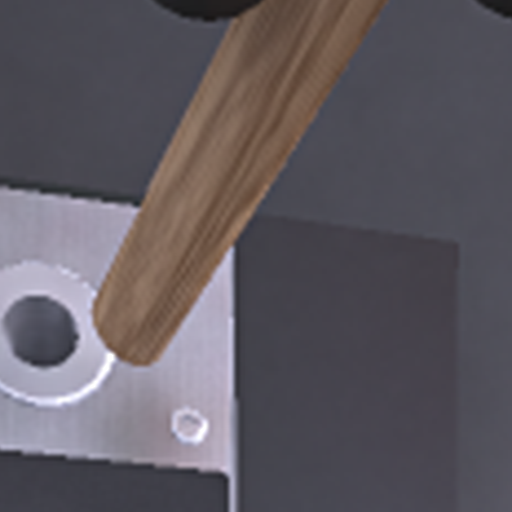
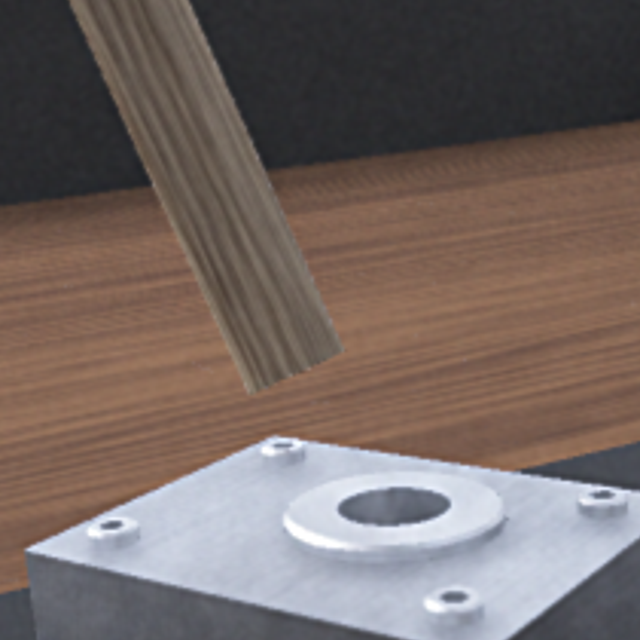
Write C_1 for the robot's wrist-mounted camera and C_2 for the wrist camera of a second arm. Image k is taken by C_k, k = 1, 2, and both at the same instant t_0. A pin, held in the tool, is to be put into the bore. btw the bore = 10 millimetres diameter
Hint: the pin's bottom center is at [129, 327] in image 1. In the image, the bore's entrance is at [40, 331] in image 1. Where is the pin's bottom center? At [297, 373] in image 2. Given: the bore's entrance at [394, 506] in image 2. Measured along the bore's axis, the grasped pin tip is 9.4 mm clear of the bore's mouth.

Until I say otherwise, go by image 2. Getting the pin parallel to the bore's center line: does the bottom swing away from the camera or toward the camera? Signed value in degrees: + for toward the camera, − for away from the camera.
-14
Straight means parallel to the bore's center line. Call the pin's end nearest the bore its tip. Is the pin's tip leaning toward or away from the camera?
It's leaning toward the camera.
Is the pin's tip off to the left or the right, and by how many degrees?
The right, 21°
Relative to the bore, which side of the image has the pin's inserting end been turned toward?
Right
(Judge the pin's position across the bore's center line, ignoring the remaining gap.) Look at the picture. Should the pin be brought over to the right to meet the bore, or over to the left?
right
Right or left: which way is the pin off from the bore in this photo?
It's off to the left.
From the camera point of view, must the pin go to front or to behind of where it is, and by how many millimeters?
To front, 10.9 mm
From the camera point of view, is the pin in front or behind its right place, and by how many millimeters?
Behind, 10.9 mm
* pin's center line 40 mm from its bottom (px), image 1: [266, 84]
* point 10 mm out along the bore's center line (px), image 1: [24, 277]
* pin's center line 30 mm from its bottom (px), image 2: [157, 65]
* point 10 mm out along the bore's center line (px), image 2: [389, 394]
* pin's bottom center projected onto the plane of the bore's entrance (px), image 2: [303, 471]
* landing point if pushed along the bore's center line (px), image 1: [137, 374]
